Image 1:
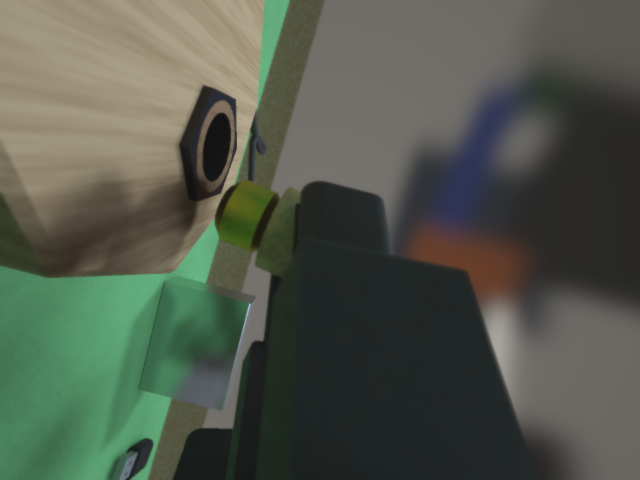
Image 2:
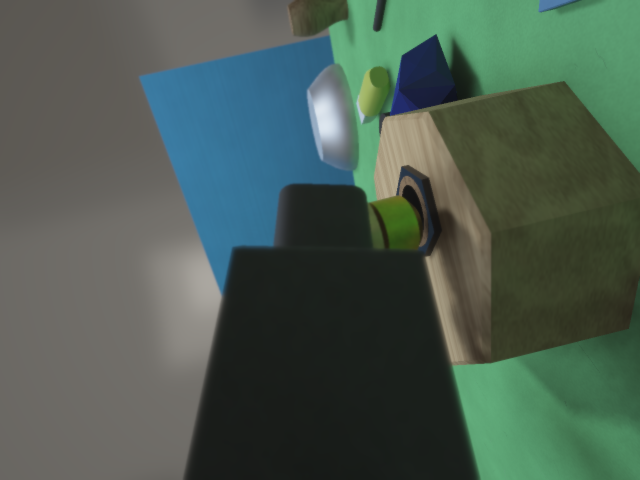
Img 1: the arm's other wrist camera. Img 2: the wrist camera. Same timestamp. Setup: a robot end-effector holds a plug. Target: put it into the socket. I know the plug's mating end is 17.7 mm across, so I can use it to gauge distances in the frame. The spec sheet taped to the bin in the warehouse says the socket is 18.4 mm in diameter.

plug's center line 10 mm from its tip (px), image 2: (379, 232)
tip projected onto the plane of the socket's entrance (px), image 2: (431, 218)
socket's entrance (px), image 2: (412, 211)
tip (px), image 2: (411, 223)
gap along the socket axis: 6.1 mm
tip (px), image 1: (226, 206)
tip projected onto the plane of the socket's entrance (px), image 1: (204, 200)
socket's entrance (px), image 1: (217, 148)
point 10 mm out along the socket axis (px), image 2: (383, 218)
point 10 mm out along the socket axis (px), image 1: (253, 157)
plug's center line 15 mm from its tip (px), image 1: (277, 228)
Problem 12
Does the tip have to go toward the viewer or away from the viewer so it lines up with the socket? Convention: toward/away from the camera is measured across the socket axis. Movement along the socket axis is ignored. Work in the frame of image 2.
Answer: away
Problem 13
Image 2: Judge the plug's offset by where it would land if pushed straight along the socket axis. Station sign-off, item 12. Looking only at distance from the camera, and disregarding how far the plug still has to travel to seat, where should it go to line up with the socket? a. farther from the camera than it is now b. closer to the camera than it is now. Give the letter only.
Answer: a
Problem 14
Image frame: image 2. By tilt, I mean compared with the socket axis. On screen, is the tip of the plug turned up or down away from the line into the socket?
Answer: up
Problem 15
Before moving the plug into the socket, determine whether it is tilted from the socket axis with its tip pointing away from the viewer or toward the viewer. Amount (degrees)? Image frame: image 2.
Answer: away, 8 degrees
